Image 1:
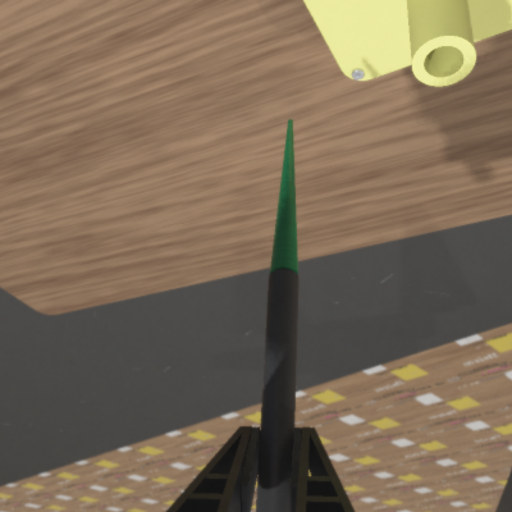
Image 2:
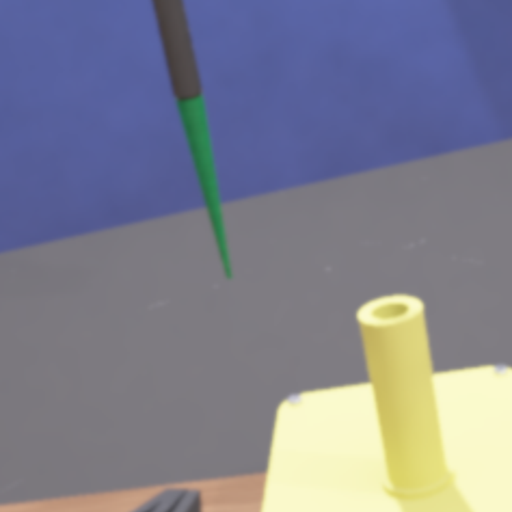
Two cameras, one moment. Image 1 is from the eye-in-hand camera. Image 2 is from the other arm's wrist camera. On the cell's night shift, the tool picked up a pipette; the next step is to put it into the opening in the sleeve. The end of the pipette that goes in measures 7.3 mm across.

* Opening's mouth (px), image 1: (443, 62)
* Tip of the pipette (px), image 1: (290, 121)
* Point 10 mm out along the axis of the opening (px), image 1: (446, 87)
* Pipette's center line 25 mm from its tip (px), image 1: (287, 188)
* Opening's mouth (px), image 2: (390, 310)
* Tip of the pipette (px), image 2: (229, 278)
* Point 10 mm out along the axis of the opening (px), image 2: (384, 278)
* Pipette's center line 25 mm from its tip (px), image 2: (210, 194)
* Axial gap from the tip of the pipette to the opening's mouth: 1.28 cm
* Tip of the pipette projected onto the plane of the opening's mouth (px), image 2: (238, 318)
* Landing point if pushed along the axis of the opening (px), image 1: (291, 89)

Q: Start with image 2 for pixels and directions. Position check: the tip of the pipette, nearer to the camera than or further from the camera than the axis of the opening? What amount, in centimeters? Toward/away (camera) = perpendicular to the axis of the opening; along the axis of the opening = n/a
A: 1.49 cm further

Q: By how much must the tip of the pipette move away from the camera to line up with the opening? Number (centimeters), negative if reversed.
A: -1.49

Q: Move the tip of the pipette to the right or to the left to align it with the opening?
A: Right

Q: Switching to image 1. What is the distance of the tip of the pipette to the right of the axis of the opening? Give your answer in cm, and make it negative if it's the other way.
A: -4.41
